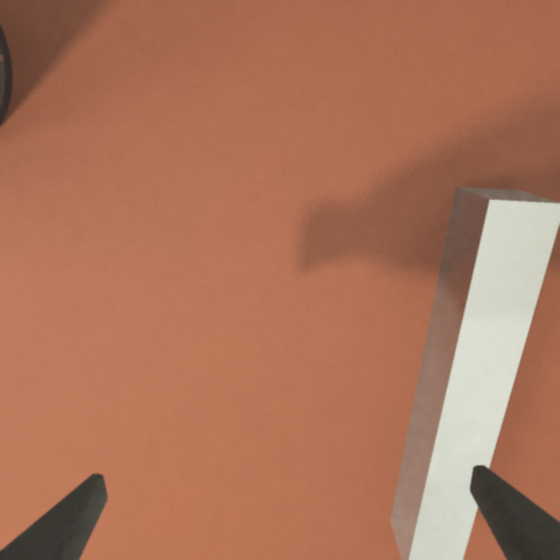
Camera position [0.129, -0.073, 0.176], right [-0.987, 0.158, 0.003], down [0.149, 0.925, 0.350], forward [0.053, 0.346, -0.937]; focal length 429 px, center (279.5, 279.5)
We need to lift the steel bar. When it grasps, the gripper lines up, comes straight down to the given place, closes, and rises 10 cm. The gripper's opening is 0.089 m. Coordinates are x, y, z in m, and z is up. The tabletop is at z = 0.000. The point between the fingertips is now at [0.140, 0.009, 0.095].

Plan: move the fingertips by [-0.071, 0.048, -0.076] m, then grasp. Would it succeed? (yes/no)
yes
